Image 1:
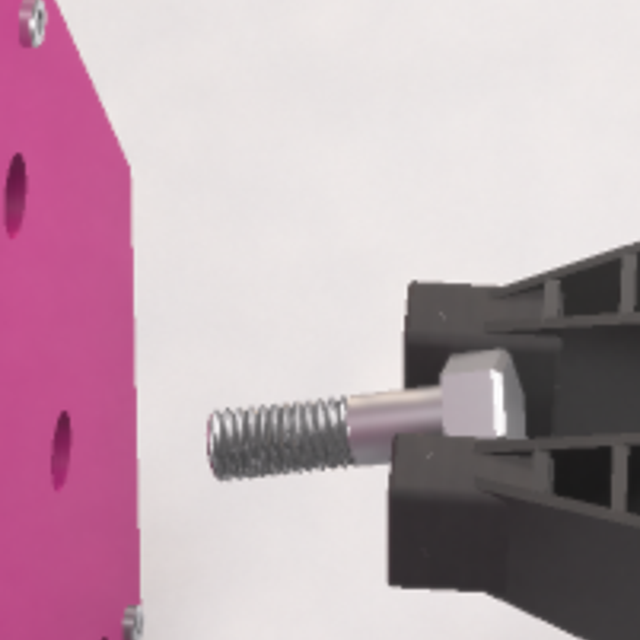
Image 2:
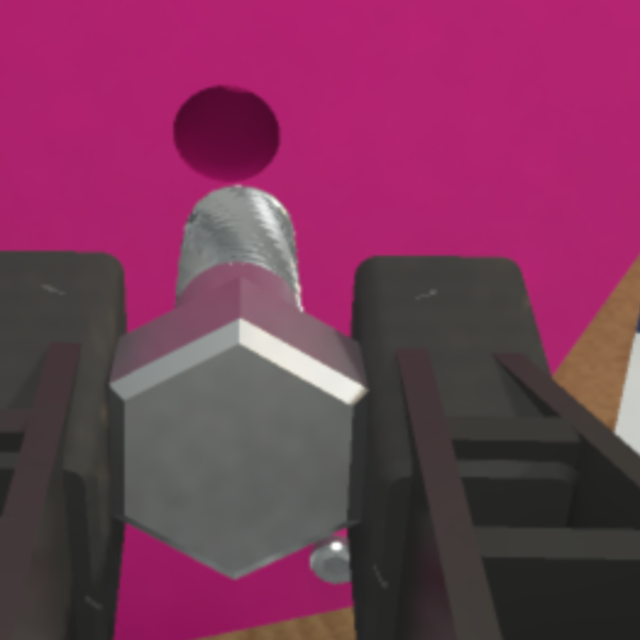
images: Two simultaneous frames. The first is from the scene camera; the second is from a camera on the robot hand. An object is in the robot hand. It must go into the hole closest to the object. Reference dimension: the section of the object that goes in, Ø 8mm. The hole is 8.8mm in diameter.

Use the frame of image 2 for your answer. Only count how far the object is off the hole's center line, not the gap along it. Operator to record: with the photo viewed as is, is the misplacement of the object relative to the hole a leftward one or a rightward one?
Rightward
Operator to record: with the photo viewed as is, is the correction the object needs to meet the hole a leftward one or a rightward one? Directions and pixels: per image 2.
Leftward
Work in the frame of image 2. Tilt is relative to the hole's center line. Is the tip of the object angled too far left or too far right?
Too far left
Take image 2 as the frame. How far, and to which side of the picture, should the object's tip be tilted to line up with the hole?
3° to the right
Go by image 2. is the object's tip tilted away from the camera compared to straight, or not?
yes
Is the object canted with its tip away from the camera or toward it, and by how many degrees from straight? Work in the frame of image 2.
Tip away from the camera, 11°
